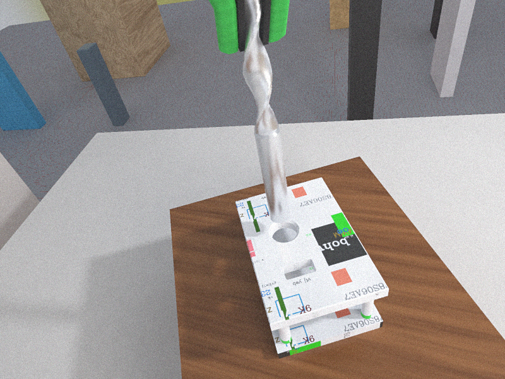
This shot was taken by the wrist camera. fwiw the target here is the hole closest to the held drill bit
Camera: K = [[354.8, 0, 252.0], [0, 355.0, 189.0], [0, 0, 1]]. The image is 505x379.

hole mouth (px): (283, 230)
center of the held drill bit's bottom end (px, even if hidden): (280, 216)
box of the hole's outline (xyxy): [270, 220, 297, 241]
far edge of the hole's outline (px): (282, 220)
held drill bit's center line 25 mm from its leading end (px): (274, 177)
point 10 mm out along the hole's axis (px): (281, 217)
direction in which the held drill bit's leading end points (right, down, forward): [0.16, 0.72, 0.67]
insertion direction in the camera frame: [0.16, 0.73, 0.67]
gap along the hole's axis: 9 mm
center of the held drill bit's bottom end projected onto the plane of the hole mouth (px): (282, 229)
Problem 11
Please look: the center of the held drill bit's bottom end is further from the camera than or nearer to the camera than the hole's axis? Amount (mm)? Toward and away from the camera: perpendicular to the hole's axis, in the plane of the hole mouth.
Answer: further, 1 mm
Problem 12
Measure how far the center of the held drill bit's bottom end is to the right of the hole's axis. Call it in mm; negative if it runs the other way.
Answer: -1
